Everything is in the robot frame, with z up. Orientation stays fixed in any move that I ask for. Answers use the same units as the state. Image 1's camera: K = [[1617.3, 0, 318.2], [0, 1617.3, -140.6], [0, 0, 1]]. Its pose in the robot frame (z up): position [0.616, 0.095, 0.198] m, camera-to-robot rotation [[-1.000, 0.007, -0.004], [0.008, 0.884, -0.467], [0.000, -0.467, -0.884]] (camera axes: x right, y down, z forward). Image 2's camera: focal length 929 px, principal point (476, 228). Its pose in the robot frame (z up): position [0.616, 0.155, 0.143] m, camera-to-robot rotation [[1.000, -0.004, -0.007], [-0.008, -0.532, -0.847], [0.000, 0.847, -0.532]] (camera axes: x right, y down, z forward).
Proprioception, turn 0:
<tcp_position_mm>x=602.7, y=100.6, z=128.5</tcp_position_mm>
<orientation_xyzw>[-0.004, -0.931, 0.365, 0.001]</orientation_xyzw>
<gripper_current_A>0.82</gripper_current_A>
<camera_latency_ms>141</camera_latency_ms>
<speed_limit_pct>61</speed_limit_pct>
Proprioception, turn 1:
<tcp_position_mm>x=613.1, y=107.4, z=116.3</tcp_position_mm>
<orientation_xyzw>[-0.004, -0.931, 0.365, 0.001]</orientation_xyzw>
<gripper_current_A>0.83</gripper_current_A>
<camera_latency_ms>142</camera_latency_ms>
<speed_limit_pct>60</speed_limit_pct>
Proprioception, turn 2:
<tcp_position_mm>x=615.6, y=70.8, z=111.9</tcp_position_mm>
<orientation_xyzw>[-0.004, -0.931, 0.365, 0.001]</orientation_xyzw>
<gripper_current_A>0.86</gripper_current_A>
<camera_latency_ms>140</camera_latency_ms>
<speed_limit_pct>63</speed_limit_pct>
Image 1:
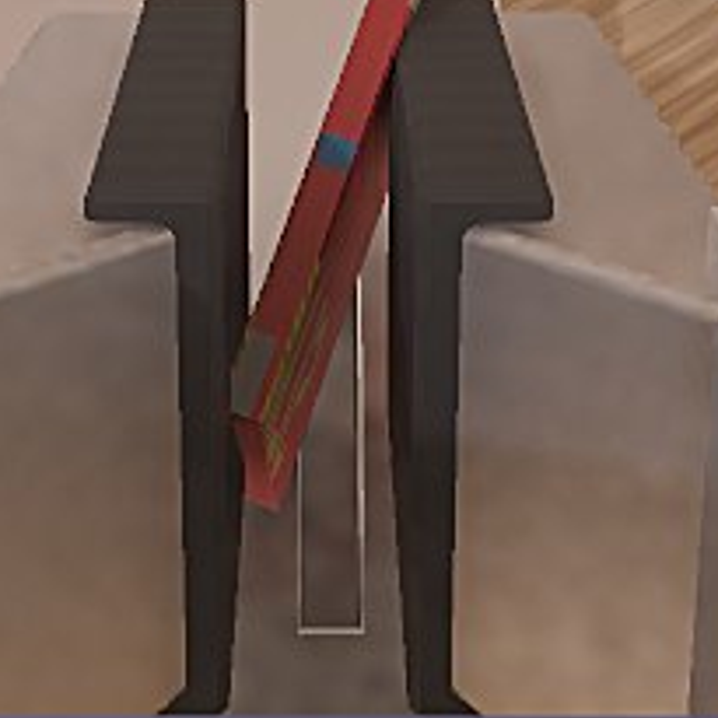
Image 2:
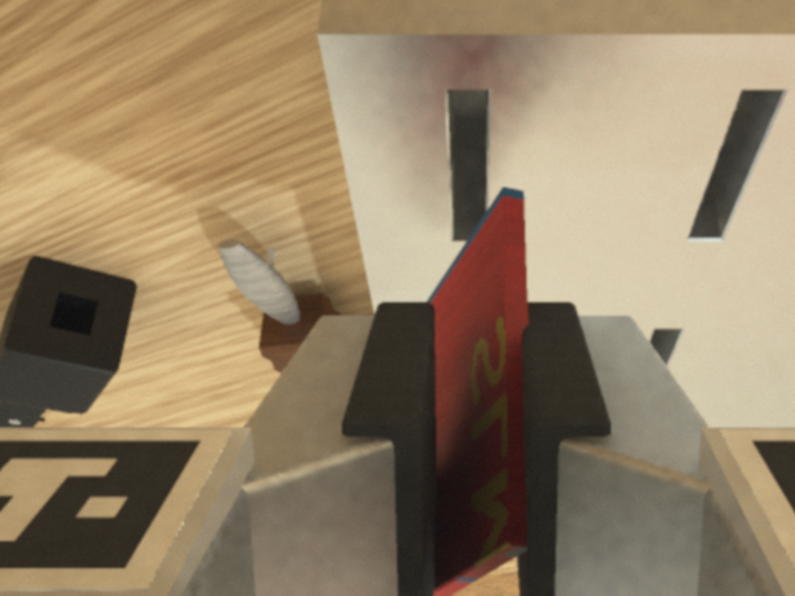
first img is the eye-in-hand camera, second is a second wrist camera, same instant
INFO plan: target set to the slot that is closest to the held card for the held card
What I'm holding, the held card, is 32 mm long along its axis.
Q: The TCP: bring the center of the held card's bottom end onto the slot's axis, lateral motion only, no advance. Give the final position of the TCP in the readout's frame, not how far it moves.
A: x=615.5, y=75.7, z=111.9
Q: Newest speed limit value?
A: 63%
